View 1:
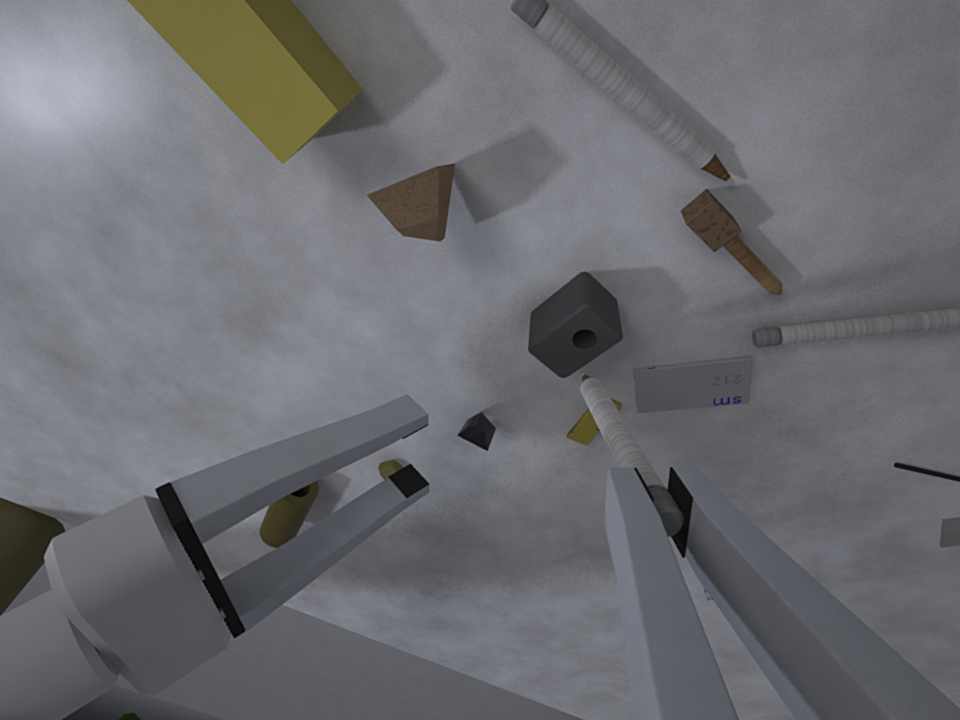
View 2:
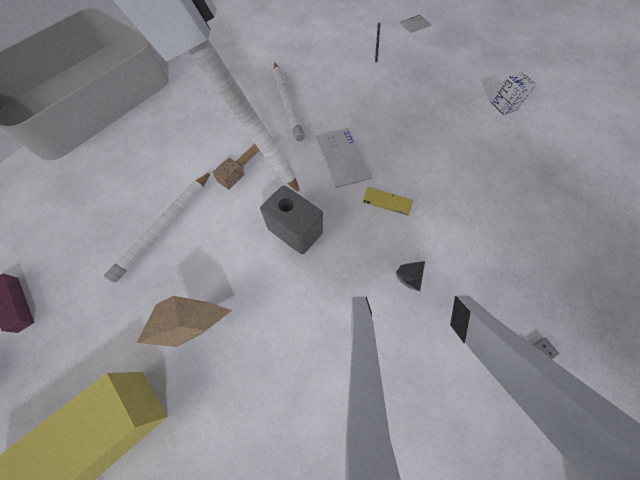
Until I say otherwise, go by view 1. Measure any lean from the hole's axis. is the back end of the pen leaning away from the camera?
no
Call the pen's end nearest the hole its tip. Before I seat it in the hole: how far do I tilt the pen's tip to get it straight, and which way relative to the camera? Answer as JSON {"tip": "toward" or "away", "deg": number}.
{"tip": "toward", "deg": 19}
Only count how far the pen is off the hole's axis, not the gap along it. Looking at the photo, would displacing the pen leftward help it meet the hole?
No
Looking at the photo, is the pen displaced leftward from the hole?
Yes
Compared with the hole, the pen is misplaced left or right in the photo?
Left
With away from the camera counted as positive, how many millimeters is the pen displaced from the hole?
11.4 mm
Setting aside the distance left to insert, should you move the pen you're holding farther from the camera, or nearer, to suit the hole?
Nearer
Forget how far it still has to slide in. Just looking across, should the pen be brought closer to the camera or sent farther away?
closer
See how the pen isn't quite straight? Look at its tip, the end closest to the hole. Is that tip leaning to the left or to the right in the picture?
Left
